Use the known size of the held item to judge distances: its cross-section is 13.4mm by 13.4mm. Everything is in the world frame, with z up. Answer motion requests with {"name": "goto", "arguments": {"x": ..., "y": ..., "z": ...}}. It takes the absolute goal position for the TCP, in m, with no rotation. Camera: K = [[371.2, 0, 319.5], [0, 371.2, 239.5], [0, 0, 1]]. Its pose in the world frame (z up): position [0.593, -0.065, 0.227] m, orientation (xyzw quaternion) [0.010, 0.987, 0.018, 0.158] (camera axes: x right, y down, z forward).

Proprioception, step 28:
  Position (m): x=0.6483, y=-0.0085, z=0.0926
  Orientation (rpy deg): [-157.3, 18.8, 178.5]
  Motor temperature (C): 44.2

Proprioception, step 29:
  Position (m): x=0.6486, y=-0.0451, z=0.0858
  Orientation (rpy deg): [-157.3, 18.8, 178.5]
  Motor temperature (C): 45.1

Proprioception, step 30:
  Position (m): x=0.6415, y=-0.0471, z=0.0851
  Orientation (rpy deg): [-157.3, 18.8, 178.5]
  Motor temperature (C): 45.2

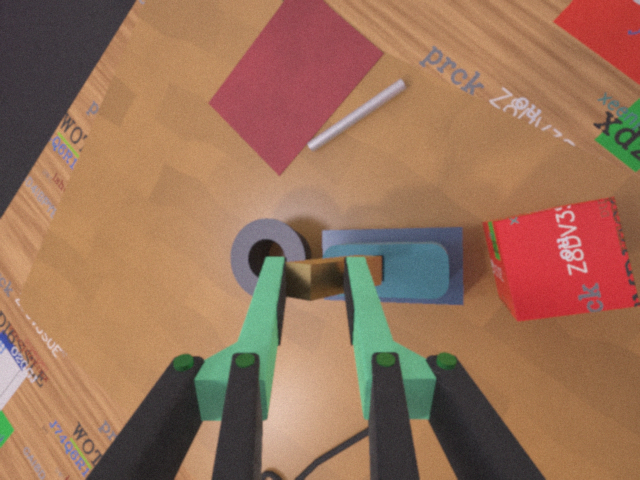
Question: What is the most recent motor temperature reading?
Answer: 45.2 C
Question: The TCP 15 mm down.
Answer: {"name": "goto", "arguments": {"x": 0.6415, "y": -0.0471, "z": 0.0701}}
